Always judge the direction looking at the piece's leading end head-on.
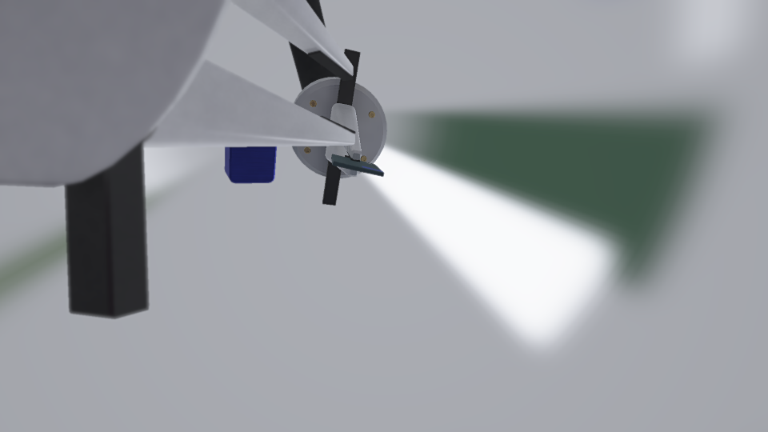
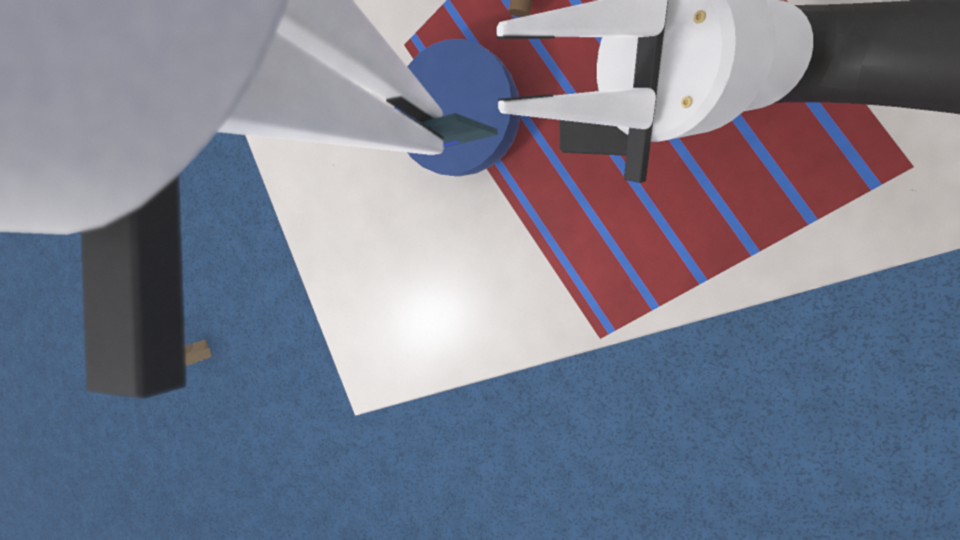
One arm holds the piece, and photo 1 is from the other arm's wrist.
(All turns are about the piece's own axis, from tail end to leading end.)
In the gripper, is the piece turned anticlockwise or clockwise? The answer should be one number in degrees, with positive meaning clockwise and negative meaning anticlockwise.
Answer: 3.9
